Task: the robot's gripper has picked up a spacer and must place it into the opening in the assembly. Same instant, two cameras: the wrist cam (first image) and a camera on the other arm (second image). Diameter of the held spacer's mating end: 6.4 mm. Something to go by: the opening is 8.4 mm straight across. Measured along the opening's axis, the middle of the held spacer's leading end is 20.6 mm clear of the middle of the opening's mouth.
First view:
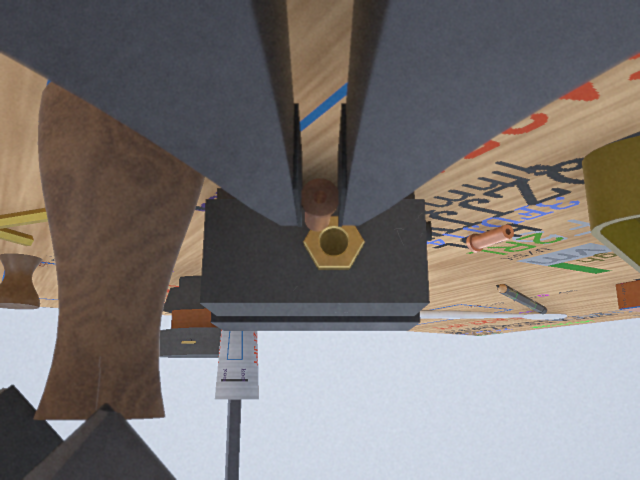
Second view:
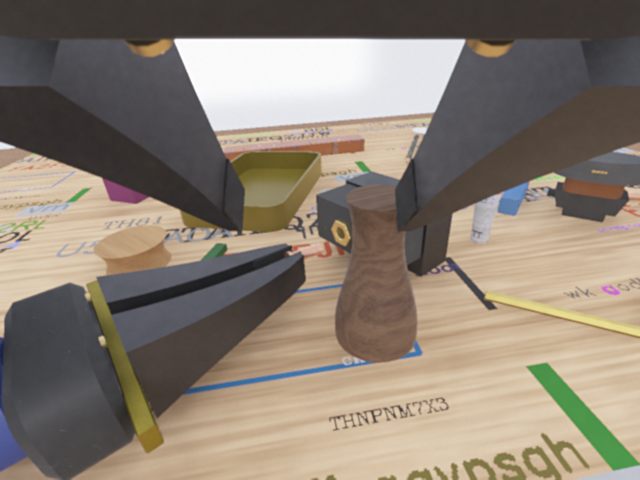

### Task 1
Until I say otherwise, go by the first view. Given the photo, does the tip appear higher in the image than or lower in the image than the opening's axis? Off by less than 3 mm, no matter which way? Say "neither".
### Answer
neither

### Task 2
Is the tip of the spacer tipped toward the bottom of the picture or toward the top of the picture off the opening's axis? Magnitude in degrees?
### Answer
4° up

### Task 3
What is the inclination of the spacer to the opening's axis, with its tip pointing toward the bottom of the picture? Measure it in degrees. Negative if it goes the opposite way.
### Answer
-4

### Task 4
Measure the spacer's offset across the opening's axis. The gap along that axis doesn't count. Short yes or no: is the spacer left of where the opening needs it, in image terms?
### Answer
Yes

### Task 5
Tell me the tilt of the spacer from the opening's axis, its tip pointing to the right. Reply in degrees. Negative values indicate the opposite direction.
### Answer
-2
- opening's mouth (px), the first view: x=333, y=241
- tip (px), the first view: x=317, y=219
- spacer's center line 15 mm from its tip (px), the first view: x=319, y=205
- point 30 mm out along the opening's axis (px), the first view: x=336, y=209
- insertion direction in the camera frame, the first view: [0.00, 0.26, 0.97]
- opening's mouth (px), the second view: x=340, y=233
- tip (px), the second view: x=319, y=248
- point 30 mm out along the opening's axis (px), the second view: x=302, y=250
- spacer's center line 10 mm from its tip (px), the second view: x=305, y=253
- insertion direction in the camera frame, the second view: [0.78, -0.35, 0.52]
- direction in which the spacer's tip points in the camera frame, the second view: [0.80, -0.27, 0.54]
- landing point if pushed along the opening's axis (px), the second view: x=345, y=236
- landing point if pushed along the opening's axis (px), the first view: x=317, y=239

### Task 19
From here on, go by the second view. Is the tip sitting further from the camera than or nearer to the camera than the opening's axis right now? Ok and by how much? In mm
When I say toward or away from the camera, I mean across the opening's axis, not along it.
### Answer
3.6 mm nearer

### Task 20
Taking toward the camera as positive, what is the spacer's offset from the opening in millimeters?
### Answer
3.6 mm

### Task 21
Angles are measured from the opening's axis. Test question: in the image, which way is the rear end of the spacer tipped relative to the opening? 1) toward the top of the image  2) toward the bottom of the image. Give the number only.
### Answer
1

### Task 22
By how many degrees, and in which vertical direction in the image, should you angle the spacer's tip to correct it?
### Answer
5° up
